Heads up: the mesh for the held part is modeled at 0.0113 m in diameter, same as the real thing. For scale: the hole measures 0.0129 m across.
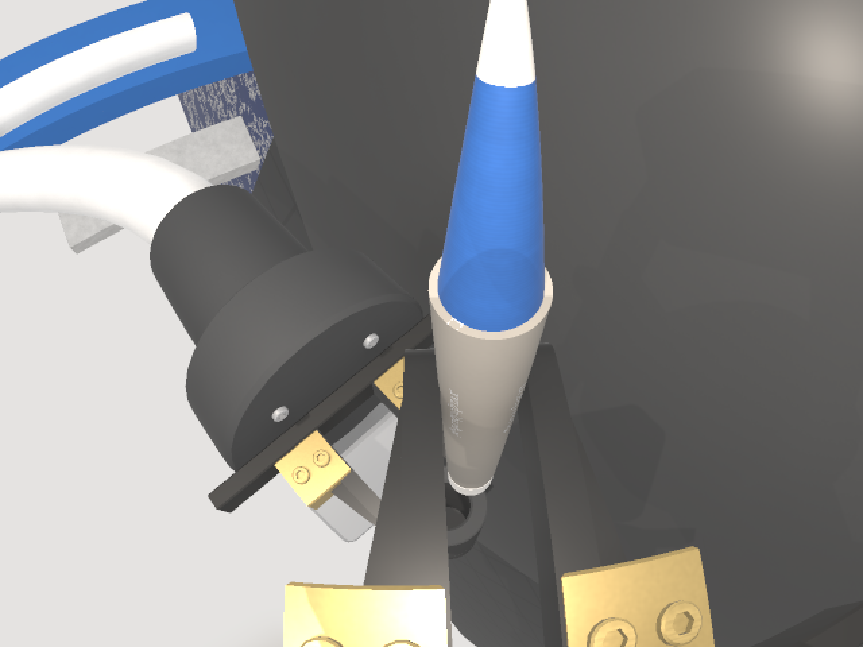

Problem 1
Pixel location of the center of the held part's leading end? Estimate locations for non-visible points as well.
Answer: [470, 474]
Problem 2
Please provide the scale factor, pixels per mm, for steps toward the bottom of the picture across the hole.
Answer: 3.6
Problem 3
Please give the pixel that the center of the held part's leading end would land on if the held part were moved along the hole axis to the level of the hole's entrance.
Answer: [469, 479]
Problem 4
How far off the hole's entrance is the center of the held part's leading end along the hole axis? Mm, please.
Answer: Hard to tell when looking along the axis: about 0 to 11 mm. A look from the side would help.
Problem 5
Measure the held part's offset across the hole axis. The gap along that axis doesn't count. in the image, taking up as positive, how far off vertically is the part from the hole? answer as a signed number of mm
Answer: +6.8 mm
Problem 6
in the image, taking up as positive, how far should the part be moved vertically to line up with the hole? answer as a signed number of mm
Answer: -6.8 mm
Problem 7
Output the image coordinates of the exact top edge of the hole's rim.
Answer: [445, 481]
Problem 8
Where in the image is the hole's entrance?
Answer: [445, 505]
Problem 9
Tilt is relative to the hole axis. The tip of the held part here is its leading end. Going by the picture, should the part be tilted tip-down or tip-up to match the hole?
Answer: tip-down
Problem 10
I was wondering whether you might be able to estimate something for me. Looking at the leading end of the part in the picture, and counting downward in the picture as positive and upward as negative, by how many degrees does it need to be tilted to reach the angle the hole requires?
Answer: +3°
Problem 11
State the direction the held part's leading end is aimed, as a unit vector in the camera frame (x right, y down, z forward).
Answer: [0.06, 0.53, 0.85]
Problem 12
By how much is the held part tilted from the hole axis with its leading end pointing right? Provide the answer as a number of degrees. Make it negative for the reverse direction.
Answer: 1
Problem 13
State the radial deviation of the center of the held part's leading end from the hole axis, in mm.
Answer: 9.4
